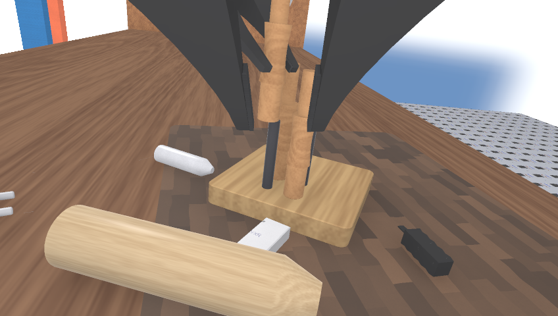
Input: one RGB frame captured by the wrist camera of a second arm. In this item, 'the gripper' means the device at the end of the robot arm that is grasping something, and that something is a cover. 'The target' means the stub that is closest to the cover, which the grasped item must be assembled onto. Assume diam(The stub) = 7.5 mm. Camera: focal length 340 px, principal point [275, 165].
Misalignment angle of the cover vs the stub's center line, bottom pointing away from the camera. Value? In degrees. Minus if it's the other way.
0

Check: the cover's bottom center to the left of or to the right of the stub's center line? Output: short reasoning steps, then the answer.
Bottom at [268, 119], stub at [274, 120]
Gap along the axis ≈ 0.9 mm
Pushed straight on, it lands at [267, 120]
Its miss has a component of 6.7 px to the left
Scale that way ≈ 1.55 px/mm
Offset = 6.7 / 1.55 = 4.3 mm
Answer: Left

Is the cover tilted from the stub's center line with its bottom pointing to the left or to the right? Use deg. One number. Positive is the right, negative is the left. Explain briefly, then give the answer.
Bottom at [268, 119]
50 mm back along its center line: [277, 36]
If it were straight, that would be at [277, 36]
The difference has a component of 0.0 px to the right
At about 1.73 px/mm, that's 0.0 / 1.73 = 0.0 mm
Its top leans asin(0.0 / 50) = 0° that way
Answer: 0

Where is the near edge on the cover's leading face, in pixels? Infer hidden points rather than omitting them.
[267, 122]

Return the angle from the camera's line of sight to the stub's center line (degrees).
74

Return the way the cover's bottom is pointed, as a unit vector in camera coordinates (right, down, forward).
[-0.11, 0.91, 0.41]

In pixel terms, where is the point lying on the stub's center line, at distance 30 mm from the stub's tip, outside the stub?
[280, 72]

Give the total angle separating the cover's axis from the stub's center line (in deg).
0
